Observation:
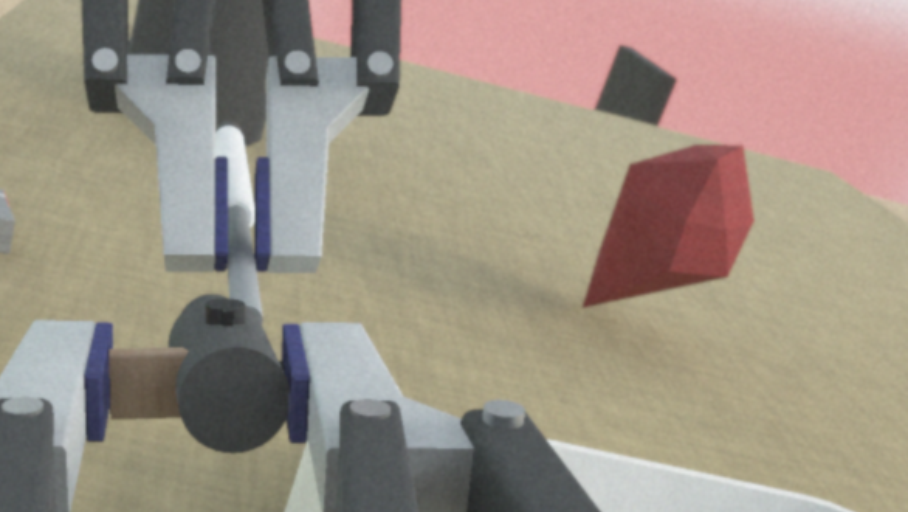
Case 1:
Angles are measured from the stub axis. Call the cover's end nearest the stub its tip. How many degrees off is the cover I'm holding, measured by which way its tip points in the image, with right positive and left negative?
-5°
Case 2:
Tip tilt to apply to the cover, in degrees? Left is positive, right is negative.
-5°
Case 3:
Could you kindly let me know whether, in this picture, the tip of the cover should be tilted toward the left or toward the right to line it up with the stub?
The tip should be tilted toward the right.
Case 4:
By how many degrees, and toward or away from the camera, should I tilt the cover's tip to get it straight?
4 degrees, toward the camera.
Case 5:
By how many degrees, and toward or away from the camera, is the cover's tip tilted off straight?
4 degrees, away from the camera.
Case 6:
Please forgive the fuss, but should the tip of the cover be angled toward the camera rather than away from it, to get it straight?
Yes
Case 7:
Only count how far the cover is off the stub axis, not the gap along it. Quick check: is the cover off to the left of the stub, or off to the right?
It's off to the left.
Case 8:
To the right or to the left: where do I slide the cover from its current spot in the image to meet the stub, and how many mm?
To the right, 5.7 mm
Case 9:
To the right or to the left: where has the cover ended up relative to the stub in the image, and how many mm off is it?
To the left, 5.7 mm
